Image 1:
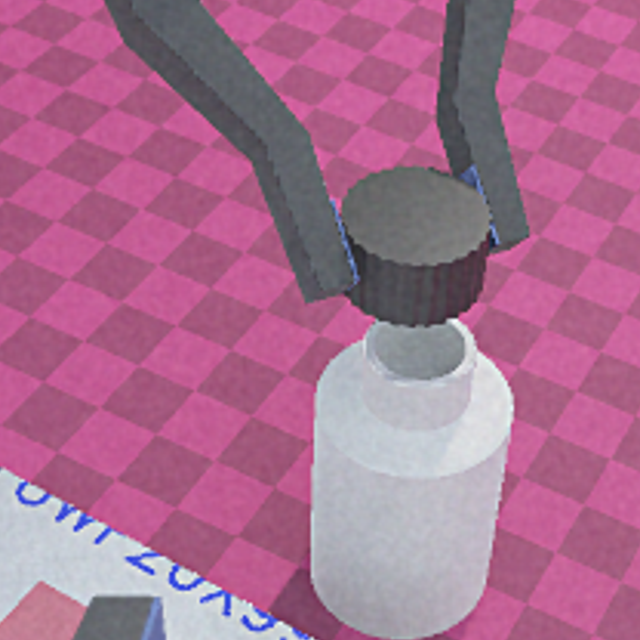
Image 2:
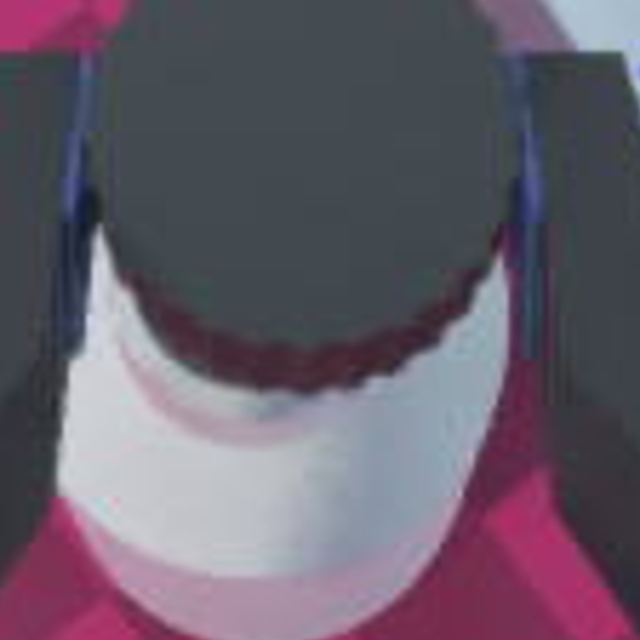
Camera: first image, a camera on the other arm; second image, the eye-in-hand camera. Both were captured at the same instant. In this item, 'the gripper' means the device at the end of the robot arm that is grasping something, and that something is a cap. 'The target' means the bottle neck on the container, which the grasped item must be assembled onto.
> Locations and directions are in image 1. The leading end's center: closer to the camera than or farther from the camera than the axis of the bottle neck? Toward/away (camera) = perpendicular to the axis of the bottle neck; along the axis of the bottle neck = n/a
Closer

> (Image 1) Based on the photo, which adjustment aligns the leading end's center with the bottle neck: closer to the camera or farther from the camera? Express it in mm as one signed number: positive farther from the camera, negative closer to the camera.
2.0

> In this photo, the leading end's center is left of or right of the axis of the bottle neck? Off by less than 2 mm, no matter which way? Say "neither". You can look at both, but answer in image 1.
Left

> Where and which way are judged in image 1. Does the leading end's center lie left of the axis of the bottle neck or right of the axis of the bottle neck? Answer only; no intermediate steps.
Left

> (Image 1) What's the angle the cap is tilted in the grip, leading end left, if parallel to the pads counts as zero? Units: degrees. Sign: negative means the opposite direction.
0
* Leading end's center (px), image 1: (410, 275)
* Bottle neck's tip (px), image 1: (420, 345)
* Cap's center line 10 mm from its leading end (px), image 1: (414, 232)
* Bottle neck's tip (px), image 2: (253, 263)
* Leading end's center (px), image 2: (302, 186)
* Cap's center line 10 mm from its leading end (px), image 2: (302, 143)
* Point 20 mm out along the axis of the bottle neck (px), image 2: (247, 189)
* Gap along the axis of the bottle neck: 18.9 mm
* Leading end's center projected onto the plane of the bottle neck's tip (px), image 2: (302, 257)
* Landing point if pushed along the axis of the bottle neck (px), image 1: (404, 352)

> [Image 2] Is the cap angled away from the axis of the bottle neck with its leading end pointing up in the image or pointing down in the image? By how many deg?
0 deg
